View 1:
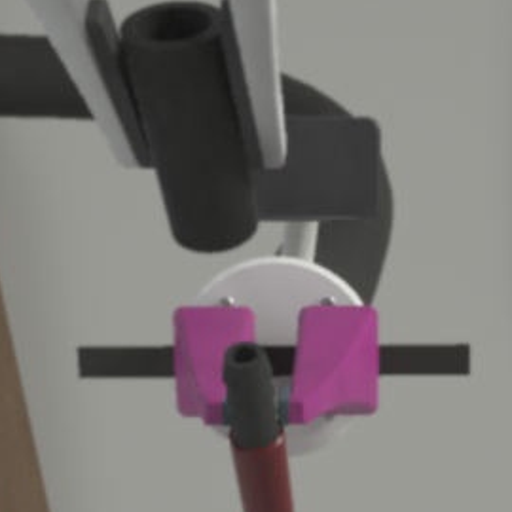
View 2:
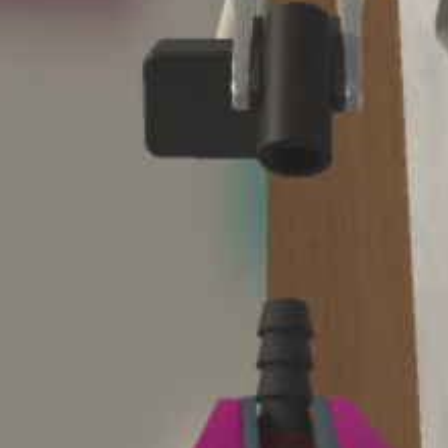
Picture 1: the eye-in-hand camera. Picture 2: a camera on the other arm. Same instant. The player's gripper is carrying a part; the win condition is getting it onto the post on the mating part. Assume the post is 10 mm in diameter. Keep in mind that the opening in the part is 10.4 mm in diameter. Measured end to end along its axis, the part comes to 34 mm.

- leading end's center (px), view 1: (215, 227)
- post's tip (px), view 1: (243, 354)
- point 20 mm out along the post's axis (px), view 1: (230, 269)
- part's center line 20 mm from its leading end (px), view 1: (193, 117)
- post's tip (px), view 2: (285, 305)
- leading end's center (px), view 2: (294, 160)
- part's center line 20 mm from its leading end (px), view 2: (296, 76)
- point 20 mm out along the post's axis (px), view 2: (286, 200)
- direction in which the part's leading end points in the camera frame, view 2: [-0.07, 0.78, -0.62]
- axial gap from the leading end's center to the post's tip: 0.0281 m
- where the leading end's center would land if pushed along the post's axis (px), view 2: (294, 303)
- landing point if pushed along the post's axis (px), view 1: (236, 351)

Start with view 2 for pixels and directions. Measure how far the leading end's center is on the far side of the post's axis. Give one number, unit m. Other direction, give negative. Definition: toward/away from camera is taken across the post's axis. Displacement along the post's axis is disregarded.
-0.0009

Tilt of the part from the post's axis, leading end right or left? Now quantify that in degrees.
left, 1 degree

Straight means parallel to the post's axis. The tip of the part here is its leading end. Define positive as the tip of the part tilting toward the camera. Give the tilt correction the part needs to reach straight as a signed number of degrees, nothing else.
-3

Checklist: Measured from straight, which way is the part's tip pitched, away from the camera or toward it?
The tip is pitched 3° toward the camera.

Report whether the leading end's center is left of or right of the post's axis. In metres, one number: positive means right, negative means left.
+0.0016

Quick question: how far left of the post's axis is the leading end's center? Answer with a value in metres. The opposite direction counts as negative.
-0.0016

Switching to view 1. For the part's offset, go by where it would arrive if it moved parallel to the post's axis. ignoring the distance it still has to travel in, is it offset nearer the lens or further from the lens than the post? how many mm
further from the lens, 1.2 mm

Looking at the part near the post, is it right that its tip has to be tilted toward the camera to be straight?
Yes
